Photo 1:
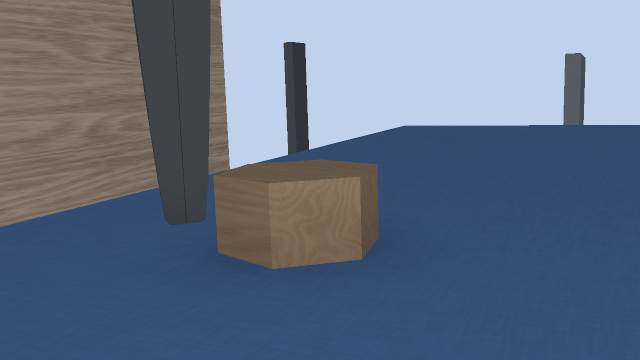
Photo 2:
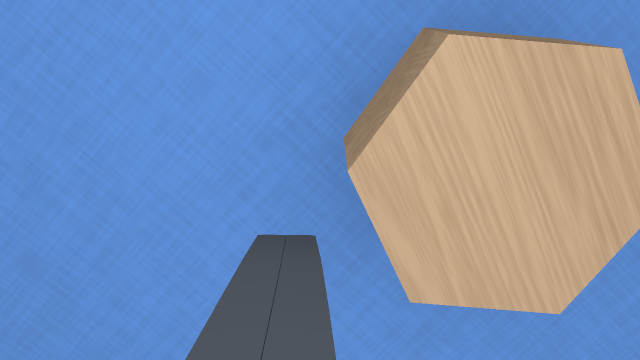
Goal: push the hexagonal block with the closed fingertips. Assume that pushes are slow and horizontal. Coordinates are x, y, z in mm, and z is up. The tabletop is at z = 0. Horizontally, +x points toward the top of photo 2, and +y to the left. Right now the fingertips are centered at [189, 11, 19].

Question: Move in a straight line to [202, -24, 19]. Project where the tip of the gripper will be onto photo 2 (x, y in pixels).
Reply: [424, 192]

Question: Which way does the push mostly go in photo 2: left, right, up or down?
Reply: right

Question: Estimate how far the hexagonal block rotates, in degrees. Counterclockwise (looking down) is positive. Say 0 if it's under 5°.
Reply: 0
